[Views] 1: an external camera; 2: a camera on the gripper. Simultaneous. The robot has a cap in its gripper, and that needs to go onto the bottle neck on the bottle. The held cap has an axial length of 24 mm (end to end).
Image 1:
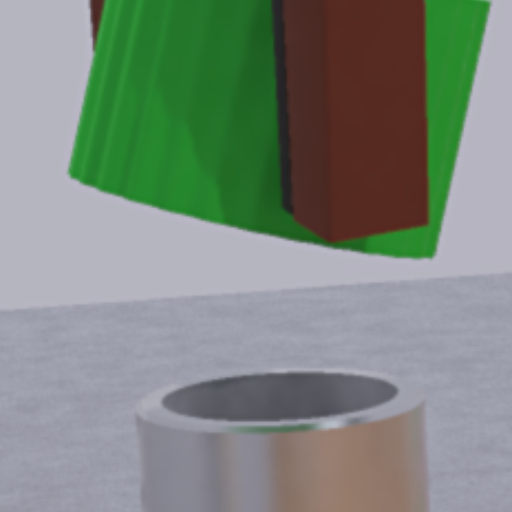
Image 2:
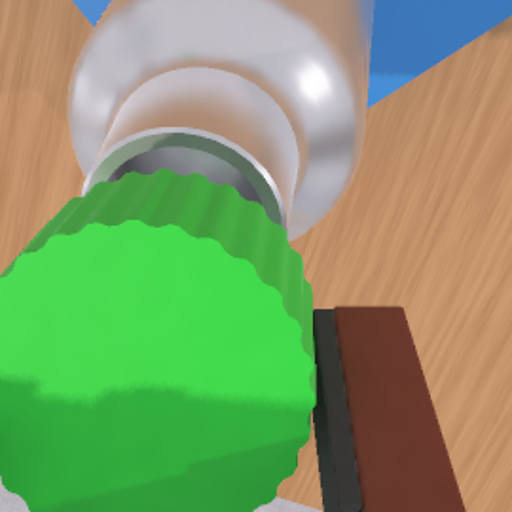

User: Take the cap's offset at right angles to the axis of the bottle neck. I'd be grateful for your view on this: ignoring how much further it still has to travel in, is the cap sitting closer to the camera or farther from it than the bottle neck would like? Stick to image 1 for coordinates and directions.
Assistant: closer

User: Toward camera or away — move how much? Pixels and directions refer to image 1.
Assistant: 2 mm away from the camera.

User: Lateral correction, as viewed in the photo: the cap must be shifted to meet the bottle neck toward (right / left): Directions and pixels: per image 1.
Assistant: Right

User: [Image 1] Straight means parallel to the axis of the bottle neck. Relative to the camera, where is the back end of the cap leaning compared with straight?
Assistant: Away from the camera

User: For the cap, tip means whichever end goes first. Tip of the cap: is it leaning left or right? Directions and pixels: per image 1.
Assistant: Left.

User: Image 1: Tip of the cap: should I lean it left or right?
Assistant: Right.
